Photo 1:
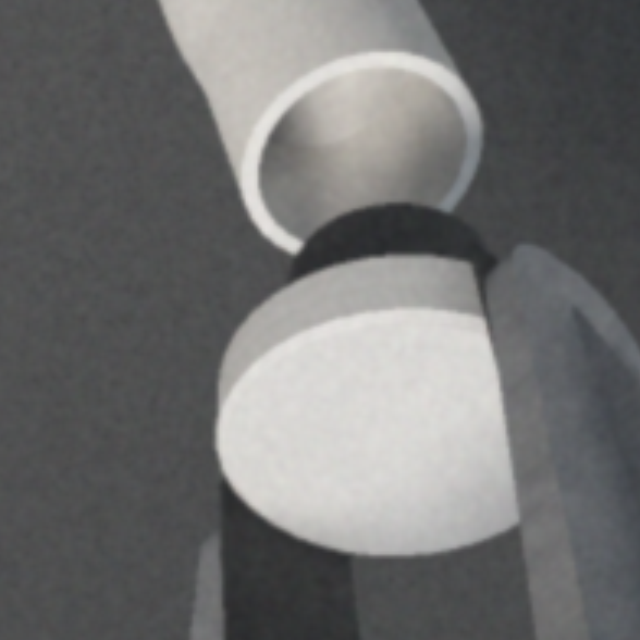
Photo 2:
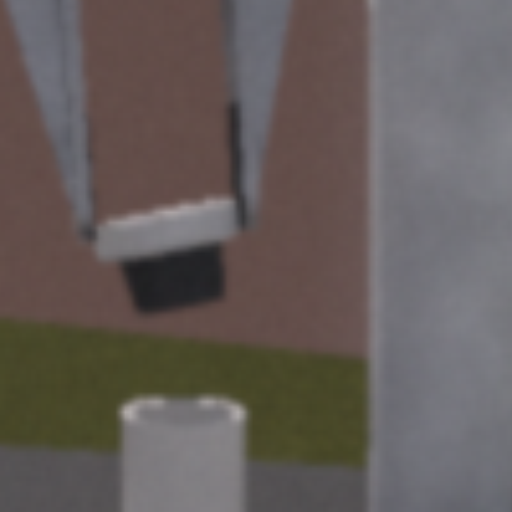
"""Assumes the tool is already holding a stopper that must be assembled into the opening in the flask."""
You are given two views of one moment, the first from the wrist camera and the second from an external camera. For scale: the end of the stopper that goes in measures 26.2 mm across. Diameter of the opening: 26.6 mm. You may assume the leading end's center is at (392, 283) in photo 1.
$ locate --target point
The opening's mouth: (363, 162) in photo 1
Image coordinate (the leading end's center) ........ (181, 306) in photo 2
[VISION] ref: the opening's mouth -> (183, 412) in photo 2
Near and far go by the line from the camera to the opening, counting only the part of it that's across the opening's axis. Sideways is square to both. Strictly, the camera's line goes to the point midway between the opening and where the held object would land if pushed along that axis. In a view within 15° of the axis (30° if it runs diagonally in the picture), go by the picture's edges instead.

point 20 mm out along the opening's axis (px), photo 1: (409, 264)
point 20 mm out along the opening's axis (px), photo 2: (183, 335)
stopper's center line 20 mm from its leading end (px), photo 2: (165, 228)
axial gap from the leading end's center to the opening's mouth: 26.4 mm
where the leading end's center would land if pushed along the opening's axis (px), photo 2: (180, 407)
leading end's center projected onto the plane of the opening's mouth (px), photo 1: (331, 145)
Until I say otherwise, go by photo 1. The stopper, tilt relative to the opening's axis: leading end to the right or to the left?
right
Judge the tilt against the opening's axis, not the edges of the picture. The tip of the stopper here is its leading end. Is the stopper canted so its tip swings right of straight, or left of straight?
Right
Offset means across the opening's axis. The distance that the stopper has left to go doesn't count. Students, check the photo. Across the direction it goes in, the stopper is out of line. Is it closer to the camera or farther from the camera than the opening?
Closer
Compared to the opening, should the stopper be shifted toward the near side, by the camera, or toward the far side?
Toward the far side, 4.5 mm.
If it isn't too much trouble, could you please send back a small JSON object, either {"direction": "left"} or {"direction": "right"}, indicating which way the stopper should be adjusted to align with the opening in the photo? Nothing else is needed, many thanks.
{"direction": "right"}
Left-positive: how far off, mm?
2.6 mm
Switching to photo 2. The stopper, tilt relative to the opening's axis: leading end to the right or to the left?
right
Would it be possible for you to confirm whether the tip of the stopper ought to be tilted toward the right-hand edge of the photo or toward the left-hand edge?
It ought to be tilted toward the left-hand edge.
